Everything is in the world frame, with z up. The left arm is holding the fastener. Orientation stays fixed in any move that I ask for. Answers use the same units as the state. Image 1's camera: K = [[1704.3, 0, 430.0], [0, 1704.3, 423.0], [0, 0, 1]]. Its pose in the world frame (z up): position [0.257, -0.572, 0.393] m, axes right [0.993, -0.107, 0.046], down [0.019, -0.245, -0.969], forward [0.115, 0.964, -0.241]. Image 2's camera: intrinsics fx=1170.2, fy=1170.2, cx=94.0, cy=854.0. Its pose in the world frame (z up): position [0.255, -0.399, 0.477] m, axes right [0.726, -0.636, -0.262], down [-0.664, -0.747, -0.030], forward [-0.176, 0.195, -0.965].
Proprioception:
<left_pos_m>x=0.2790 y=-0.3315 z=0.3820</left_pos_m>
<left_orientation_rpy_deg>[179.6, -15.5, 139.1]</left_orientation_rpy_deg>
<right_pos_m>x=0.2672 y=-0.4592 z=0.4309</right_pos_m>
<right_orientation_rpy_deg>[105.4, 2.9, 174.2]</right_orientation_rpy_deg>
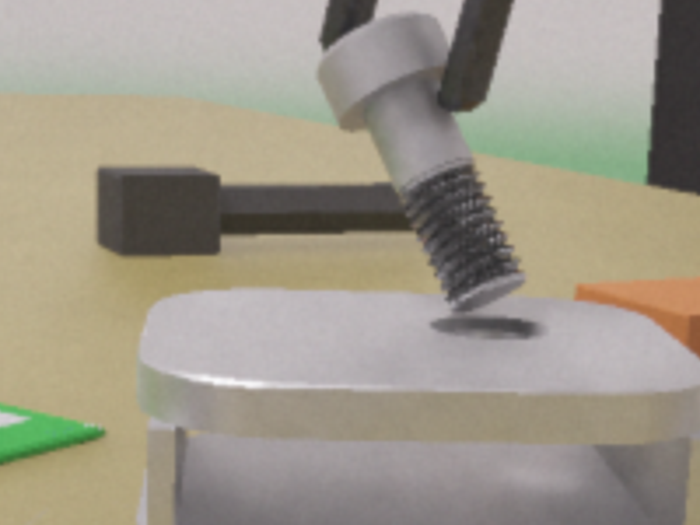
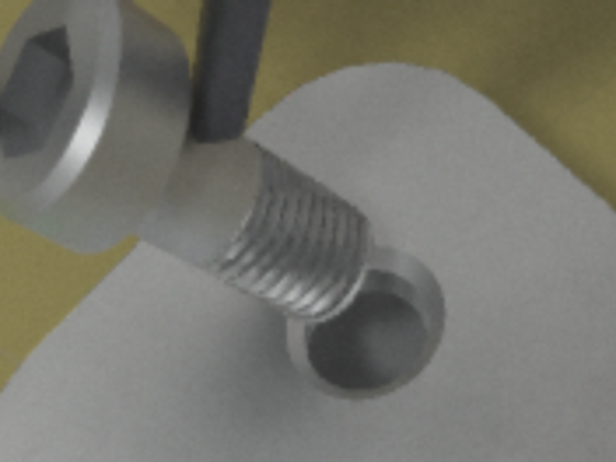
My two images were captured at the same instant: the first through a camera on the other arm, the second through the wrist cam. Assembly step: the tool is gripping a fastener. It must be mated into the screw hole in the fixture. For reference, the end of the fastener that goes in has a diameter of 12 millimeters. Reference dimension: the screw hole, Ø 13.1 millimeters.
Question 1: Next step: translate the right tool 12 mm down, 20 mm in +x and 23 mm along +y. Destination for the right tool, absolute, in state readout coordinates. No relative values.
x=0.2872 y=-0.4362 z=0.4189
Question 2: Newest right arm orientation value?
[105.4, 2.9, 174.2]
